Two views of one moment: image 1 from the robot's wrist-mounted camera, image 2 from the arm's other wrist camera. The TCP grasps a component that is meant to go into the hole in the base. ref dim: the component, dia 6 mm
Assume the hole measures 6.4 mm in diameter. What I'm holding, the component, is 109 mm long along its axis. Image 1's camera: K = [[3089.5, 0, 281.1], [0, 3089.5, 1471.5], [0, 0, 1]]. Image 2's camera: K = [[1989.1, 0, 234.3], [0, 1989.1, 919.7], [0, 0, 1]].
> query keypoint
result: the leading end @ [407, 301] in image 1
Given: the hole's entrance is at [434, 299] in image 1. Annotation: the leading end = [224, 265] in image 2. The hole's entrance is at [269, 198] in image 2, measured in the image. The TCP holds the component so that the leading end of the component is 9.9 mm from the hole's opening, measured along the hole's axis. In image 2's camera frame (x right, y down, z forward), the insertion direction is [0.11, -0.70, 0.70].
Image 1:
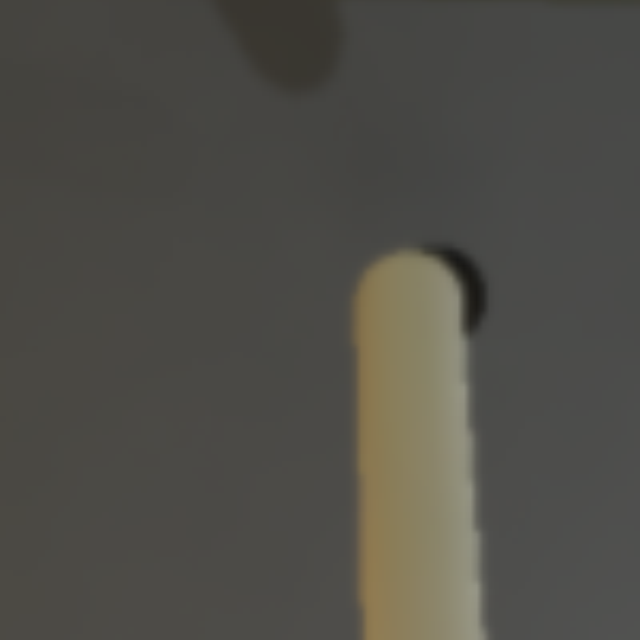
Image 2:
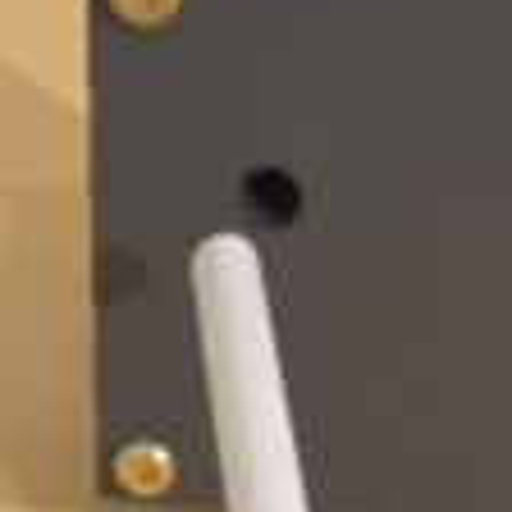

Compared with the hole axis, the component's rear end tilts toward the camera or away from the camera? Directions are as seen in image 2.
Toward

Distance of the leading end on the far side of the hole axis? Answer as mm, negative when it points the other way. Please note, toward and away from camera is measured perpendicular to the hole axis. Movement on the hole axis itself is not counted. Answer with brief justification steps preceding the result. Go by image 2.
Image 2: leading end at [224, 265], hole at [269, 198]
Image 1: leading end at [407, 301], hole at [434, 299]
Let g be the gap along the axis, d the offset away from image 2's camera, and s the offset to the right in image 2
s ≈ -2.7 mm
In image 2 it looks 6.6 mm out along the axis: 0.43 g + 0.9 d + 0.01 s = 6.6
In image 1 it looks 0.0 mm out along the axis: 0.32 g - 0.31 d + 0.9 s = 0.0
Solving: g = 10.1 mm, d = 2.6 mm
=> 2.6

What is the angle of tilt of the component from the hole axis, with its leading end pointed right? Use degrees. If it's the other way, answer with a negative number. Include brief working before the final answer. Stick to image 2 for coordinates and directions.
Leading end at [224, 265]
30 mm back along its center line: [254, 437]
If it were straight, that would be at [182, 437]
The difference has a component of 69.5 px right
At about 12.16 px/mm, that's 69.5 / 12.16 = 5.7 mm
Its rear end leans asin(5.7 / 30) = 11° that way, so its leading end points left
=> -11

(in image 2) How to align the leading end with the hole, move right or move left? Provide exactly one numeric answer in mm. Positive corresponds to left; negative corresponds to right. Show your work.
Leading end at [224, 265], hole at [269, 198]
Gap along the axis ≈ 9.9 mm
Pushed straight in, it lands at [236, 216]
Its miss has a component of 28.4 px left
Scale that way ≈ 10.44 px/mm
Offset = 28.4 / 10.44 = 2.7 mm
=> -2.7
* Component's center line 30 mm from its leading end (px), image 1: [421, 612]
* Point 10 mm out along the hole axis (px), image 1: [440, 357]
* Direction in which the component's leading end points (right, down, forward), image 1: [0.00, -0.77, 0.63]
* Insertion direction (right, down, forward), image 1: [0.01, -0.64, 0.77]
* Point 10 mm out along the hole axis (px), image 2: [258, 247]
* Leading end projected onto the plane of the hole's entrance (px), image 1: [403, 245]
